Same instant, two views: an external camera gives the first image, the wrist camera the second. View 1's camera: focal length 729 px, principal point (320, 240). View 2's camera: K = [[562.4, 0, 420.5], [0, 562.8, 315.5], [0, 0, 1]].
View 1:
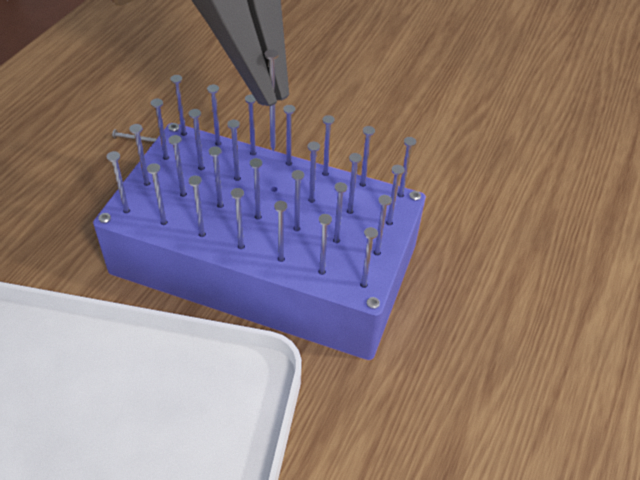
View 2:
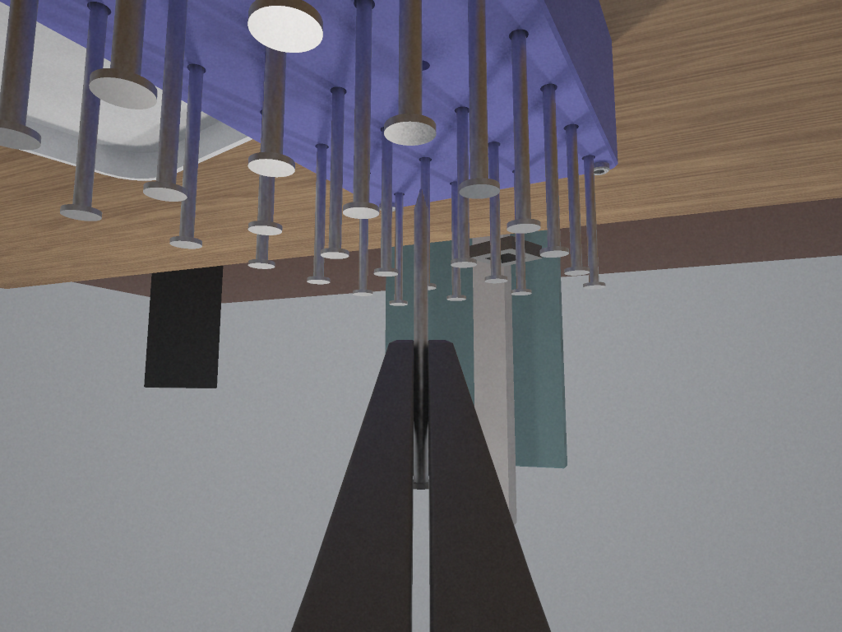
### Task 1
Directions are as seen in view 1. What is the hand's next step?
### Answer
It's lined up and straight, so slide it straight in.
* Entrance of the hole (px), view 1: (274, 189)
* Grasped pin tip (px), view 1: (273, 151)
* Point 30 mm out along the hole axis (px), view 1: (273, 149)
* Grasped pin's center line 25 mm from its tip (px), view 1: (272, 114)
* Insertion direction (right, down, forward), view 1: [-0.04, 0.65, 0.76]
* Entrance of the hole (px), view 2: (420, 65)
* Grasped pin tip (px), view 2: (420, 189)
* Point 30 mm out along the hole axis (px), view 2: (420, 196)
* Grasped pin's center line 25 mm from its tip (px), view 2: (420, 305)
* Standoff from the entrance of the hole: 28.5 mm
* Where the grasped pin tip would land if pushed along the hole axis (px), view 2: (421, 64)
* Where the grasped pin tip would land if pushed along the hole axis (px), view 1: (273, 189)
